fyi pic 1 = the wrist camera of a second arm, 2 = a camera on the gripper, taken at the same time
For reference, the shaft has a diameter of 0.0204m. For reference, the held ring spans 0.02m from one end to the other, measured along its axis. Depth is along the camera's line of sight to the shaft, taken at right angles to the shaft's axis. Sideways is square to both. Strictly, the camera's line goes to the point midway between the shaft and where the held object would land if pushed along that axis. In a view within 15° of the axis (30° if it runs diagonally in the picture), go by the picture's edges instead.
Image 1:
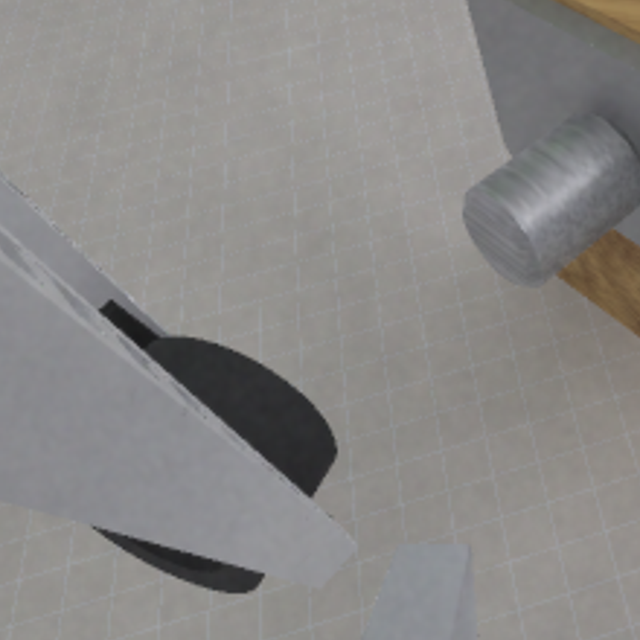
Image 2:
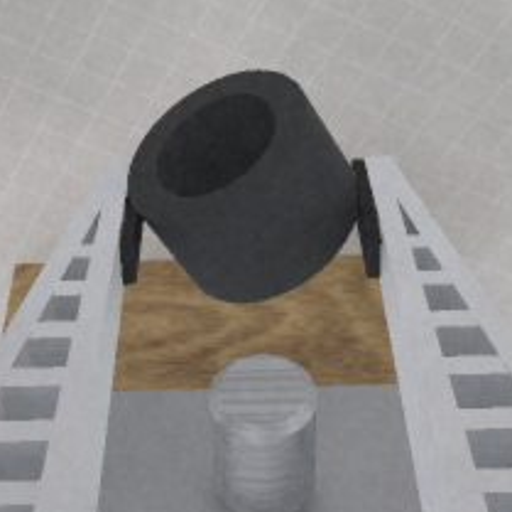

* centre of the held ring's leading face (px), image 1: [241, 406]
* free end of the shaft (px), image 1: [494, 245]
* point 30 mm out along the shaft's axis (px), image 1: [345, 359]
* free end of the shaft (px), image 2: [262, 389]
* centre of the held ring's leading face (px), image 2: [272, 223]
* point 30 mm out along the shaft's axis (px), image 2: [259, 277]
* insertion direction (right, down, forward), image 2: [0.03, 0.80, 0.60]
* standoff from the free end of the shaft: 45.6 mm
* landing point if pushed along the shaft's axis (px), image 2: [275, 402]
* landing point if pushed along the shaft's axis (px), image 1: [481, 226]
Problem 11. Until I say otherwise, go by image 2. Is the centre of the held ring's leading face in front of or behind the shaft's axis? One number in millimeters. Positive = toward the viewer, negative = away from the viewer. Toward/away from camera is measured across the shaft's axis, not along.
3.1
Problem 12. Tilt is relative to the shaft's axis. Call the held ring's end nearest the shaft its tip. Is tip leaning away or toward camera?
away
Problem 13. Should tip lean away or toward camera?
toward
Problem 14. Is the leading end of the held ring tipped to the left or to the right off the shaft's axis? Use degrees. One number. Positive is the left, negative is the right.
-26
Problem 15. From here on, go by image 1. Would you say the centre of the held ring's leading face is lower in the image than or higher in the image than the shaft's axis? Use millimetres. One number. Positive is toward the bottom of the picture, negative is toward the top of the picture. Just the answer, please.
-3.8
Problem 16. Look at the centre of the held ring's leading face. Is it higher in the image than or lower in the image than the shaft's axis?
higher
